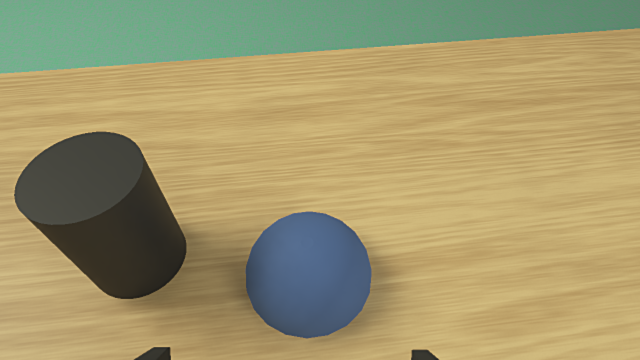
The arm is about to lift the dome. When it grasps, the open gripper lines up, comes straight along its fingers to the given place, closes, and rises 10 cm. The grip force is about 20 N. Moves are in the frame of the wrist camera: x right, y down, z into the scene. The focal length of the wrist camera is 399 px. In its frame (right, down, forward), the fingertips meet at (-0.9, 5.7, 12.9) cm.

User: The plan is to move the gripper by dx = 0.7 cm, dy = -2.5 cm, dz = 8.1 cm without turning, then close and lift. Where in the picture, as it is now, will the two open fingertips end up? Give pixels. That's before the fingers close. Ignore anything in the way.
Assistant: (241, 240) and (389, 241)

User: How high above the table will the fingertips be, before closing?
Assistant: 2.9 cm

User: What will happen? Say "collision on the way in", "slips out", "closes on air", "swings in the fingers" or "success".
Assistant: slips out

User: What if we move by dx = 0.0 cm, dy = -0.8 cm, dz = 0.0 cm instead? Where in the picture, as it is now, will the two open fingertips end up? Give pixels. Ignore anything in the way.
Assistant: (170, 328) and (411, 331)

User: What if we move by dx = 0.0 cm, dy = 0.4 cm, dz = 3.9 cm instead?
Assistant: (205, 322) and (390, 324)
